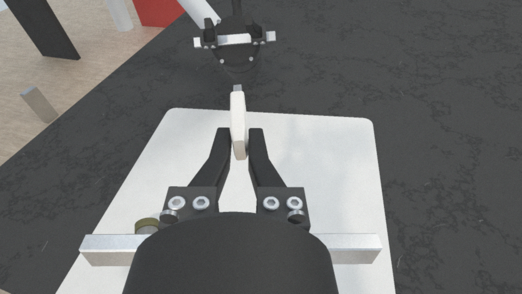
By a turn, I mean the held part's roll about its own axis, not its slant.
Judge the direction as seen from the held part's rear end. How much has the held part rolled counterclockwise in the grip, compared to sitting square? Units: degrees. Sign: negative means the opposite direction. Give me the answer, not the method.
6
